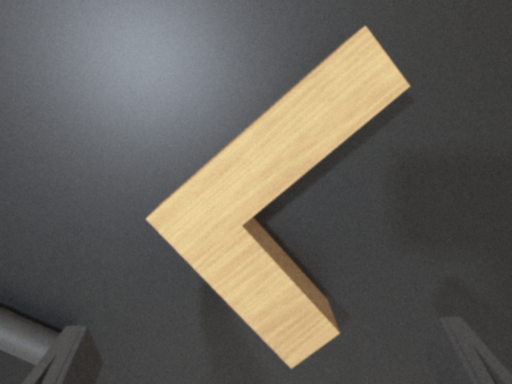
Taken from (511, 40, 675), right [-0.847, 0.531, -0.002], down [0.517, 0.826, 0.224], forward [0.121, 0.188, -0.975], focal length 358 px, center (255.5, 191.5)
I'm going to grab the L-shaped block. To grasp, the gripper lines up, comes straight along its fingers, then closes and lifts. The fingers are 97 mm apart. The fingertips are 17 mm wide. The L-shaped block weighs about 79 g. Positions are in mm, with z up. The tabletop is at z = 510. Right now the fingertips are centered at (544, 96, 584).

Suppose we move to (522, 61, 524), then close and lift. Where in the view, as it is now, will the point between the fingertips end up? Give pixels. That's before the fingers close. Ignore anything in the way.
(259, 167)

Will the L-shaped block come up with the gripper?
Yes.

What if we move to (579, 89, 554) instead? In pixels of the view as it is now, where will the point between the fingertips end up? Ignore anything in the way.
(172, 320)
